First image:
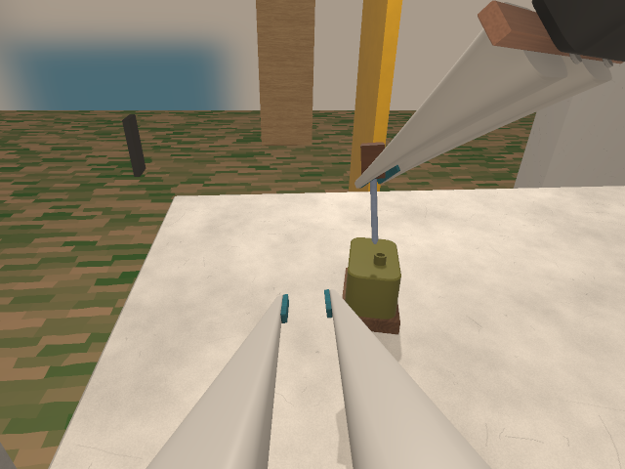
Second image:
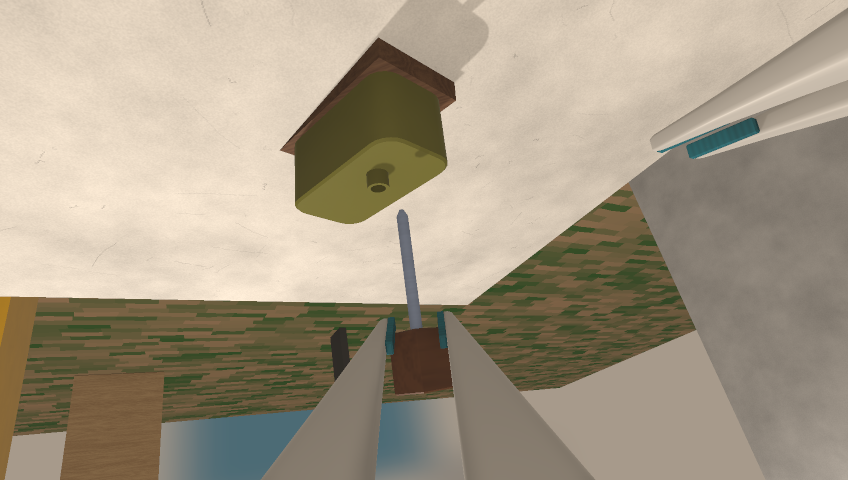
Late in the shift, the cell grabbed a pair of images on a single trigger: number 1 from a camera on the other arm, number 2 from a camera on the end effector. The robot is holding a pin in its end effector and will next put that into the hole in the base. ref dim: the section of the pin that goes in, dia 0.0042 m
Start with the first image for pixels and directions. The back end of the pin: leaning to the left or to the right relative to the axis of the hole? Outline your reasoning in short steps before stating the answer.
Leading end at [375, 244]
50 mm back along its center line: [373, 166]
If it were straight, that would be at [383, 168]
The difference has a component of 11.0 px to the left
At about 1.66 px/mm, that's 11.0 / 1.66 = 6.6 mm
Its back end leans asin(6.6 / 50) = 8° that way, so its leading end points to the right
So: Left

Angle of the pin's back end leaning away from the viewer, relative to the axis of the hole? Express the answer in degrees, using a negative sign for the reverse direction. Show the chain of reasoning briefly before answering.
If it were straight, the pin would be seen about 66° from end-on
It's seen about 71° from end-on
Its back end leans 71 - 66 = 5° away from the viewer, so its leading end points toward the viewer
So: 5

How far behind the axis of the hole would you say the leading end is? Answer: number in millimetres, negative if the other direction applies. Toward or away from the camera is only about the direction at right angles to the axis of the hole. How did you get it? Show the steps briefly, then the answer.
The first image: leading end at [375, 244], hole at [380, 254]
The second image: leading end at [401, 209], hole at [378, 188]
Let g be the gap along the axis, d the offset away from the first image's camera, and s the offset to the right in the first image
s ≈ -4.4 mm
In the first image it looks 6.5 mm out along the axis: 0.91 g + 0.42 d = 6.5
In the second image it looks 7.7 mm across the axis (right is positive): -0.7 d - 0.71 s = 7.7
Solving: g = 10.2 mm, d = -6.5 mm
So: -6.5
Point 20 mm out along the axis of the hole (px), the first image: [383, 227]
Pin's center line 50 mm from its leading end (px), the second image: [419, 349]
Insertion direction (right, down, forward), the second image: [-0.10, -0.91, 0.39]
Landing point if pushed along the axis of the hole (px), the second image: [399, 185]
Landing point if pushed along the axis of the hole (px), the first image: [373, 258]
